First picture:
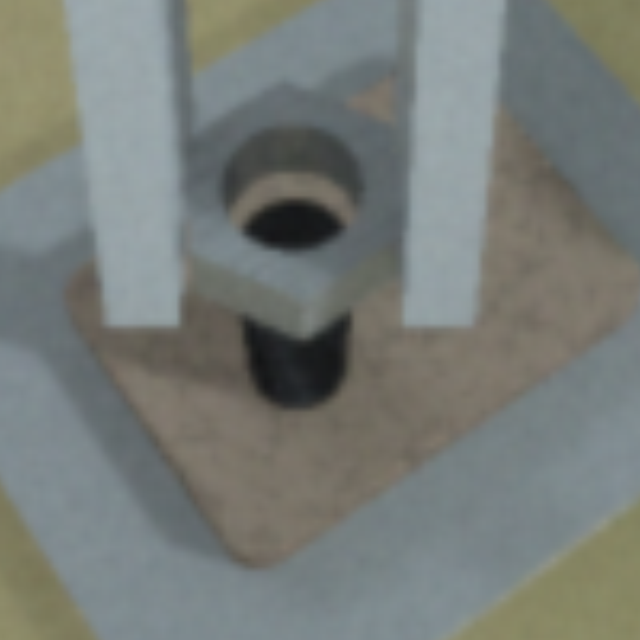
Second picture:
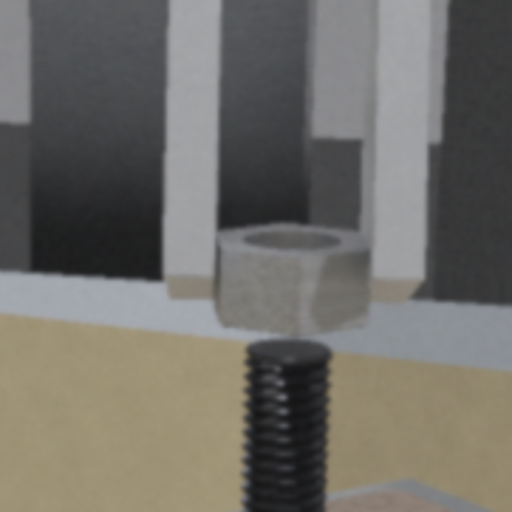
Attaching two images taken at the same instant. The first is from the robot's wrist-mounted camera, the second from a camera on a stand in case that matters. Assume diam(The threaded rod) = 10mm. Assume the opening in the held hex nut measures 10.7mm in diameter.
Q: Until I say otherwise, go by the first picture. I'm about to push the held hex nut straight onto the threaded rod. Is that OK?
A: Yes. It's lined up and straight, so slide it straight on.
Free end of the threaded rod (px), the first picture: (294, 250)
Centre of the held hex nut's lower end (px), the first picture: (293, 232)
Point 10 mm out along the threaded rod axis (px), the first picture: (292, 197)
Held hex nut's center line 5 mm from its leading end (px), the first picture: (292, 206)
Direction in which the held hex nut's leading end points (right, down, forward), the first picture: [0.00, 0.46, 0.89]
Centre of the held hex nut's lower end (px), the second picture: (289, 317)
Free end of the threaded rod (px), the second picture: (288, 347)
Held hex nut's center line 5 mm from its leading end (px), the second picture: (290, 272)
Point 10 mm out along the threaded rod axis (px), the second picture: (291, 257)
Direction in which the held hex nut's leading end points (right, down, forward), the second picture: [0.00, 0.95, 0.31]
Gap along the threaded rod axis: 3 mm
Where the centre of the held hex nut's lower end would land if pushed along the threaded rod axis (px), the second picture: (288, 347)
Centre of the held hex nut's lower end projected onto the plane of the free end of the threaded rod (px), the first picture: (294, 249)

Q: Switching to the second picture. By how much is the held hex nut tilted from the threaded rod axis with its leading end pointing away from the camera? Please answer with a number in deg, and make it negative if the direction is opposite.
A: 0.0
